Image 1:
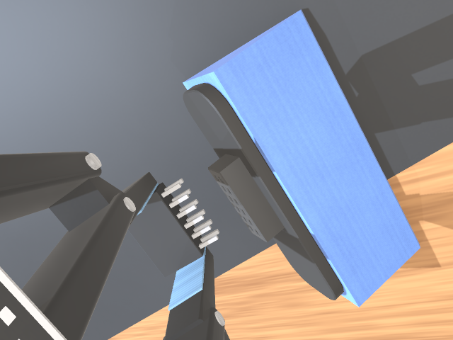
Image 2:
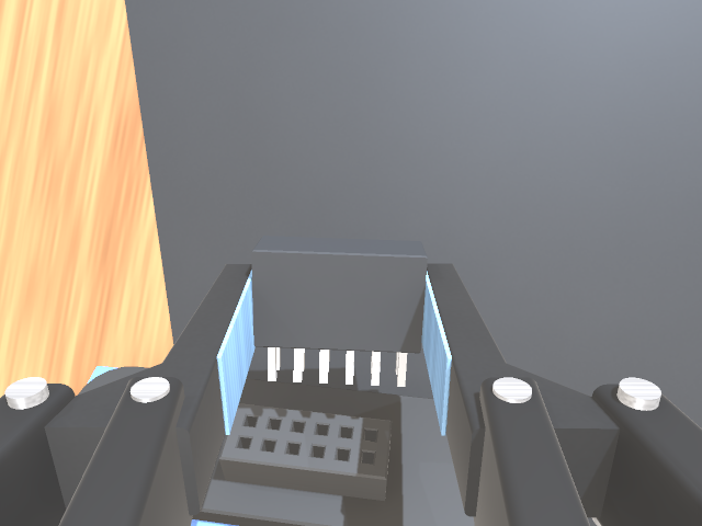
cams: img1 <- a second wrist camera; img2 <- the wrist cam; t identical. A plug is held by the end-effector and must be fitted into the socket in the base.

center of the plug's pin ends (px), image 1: (199, 208)
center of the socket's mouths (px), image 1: (236, 205)
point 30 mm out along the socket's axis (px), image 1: (173, 256)
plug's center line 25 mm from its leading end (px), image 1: (149, 238)
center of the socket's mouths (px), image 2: (307, 438)
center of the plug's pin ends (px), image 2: (337, 376)
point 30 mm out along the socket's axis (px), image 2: (297, 343)
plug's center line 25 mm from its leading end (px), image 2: (340, 256)
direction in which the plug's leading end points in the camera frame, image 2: [-0.03, 0.96, 0.29]
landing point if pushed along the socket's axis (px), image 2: (338, 407)
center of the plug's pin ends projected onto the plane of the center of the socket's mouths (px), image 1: (222, 191)

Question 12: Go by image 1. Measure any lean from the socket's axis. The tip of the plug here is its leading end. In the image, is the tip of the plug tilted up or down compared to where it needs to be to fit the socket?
down

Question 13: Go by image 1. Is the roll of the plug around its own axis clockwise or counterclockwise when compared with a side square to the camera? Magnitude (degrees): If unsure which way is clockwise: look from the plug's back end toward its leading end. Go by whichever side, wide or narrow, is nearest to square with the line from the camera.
clockwise, 16 degrees

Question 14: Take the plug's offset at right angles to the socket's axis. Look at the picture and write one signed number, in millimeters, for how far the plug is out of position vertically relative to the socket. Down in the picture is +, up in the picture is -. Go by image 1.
-8 mm

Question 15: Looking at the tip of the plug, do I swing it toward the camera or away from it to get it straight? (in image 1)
Away

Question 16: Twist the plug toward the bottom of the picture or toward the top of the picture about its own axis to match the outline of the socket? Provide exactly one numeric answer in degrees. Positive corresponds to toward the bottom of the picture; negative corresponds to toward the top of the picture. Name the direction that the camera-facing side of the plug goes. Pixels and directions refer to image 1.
+6

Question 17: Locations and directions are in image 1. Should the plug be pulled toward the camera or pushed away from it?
pulled
